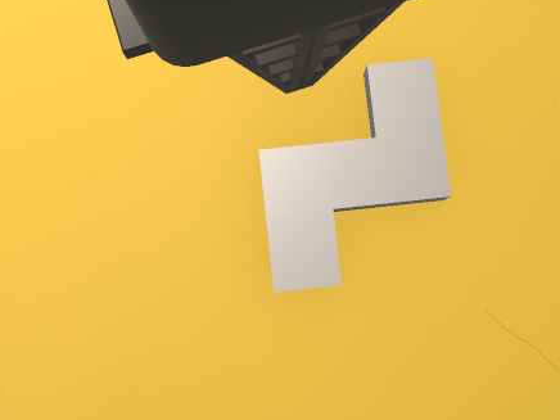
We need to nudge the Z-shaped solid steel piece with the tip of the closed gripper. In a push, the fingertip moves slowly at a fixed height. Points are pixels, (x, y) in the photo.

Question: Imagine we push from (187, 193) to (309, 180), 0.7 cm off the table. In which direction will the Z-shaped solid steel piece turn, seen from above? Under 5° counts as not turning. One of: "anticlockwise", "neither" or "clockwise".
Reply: neither
